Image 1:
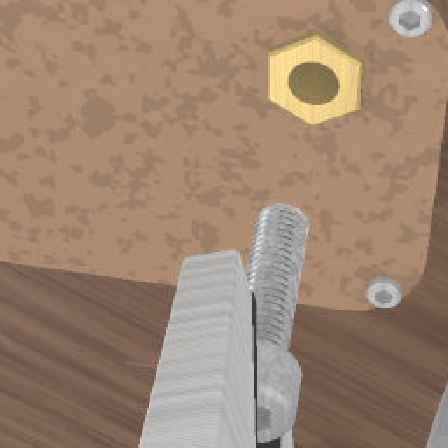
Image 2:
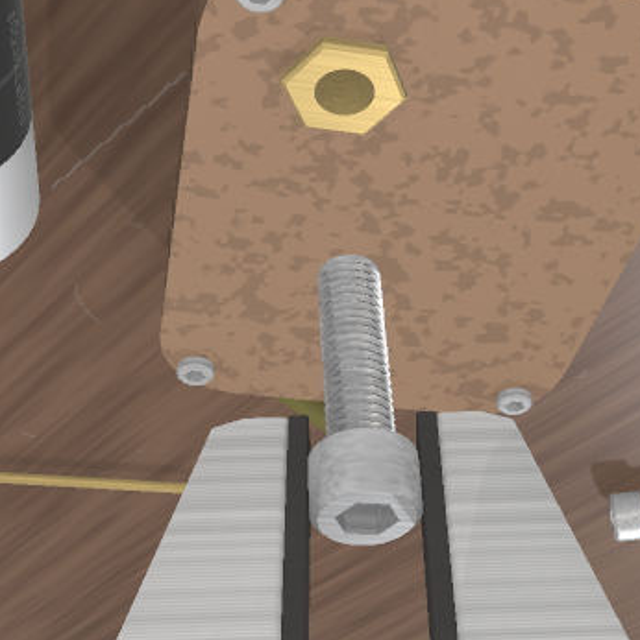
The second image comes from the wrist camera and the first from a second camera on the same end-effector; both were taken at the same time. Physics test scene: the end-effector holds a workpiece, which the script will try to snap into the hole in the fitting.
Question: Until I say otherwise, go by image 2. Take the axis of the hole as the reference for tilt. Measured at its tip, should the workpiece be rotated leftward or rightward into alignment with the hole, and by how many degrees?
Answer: Rightward, 2°
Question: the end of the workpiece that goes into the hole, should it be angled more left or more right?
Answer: right
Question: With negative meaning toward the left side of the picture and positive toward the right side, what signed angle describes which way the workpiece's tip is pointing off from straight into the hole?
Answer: -2°
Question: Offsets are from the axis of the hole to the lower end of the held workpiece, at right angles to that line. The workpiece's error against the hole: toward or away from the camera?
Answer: Toward
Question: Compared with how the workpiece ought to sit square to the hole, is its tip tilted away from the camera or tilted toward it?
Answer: Away from the camera
